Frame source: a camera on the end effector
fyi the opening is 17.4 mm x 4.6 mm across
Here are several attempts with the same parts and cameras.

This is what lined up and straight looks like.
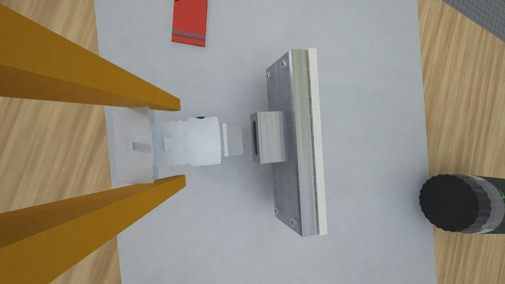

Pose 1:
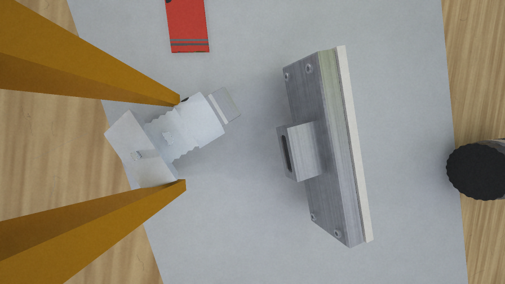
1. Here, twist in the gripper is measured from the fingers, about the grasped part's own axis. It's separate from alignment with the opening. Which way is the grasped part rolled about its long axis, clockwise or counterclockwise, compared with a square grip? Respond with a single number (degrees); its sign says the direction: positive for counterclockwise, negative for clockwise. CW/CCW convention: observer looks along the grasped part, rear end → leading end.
0

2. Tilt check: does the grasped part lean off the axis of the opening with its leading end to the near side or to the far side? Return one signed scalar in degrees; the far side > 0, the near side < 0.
-1

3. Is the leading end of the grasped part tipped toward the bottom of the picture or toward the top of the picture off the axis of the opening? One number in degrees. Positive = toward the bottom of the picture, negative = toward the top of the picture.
-17
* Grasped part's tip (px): [232, 101]
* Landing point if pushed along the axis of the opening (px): [261, 94]
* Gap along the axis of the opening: 1.53 cm
